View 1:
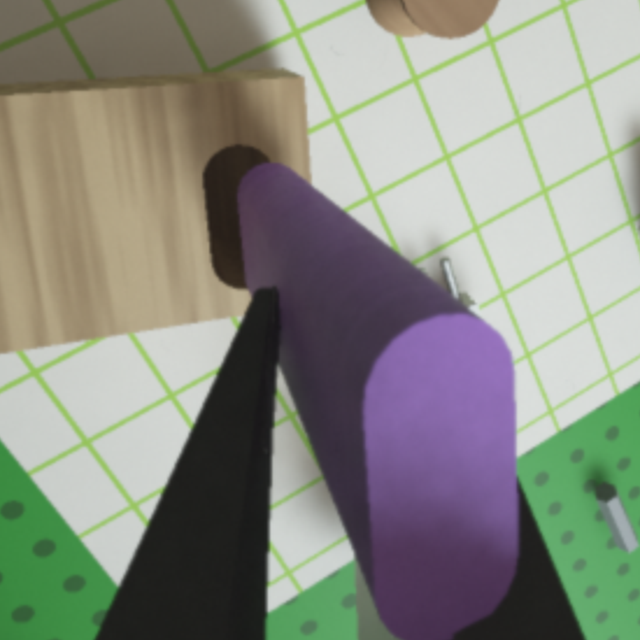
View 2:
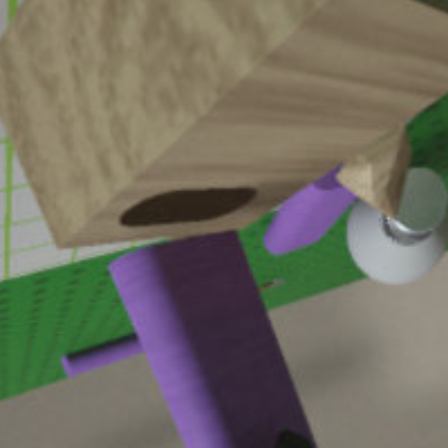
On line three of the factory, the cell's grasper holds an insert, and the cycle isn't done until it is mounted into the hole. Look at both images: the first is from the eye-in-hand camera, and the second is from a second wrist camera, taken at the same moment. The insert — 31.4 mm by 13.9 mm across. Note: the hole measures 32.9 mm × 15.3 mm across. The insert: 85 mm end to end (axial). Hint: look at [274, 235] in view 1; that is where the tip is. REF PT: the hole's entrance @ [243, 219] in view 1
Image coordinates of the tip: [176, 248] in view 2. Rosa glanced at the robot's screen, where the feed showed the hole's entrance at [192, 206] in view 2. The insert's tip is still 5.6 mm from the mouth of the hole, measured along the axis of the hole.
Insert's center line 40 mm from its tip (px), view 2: [249, 430]
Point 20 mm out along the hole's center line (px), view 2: [230, 304]

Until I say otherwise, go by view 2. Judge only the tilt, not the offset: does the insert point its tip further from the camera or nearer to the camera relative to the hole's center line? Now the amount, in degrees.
Nearer, 4°
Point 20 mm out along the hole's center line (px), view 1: [251, 249]
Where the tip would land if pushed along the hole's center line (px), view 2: [165, 220]
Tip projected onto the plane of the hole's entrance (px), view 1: [271, 227]

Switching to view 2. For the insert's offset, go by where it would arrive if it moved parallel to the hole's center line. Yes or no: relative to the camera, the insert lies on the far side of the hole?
Yes
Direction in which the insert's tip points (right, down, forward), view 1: [-0.33, -0.16, 0.93]

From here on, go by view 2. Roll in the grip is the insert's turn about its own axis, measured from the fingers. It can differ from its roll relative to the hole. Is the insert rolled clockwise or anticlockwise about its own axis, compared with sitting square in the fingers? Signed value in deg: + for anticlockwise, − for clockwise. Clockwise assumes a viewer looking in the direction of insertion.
3

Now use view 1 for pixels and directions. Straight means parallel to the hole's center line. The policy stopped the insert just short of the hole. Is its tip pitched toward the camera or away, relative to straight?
Its tip is pitched away from the camera.
